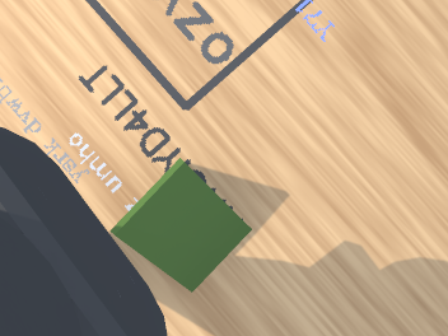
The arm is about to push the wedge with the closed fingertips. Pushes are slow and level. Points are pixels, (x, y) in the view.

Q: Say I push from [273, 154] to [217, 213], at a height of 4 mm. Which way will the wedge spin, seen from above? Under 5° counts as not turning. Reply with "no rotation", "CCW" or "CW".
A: CW
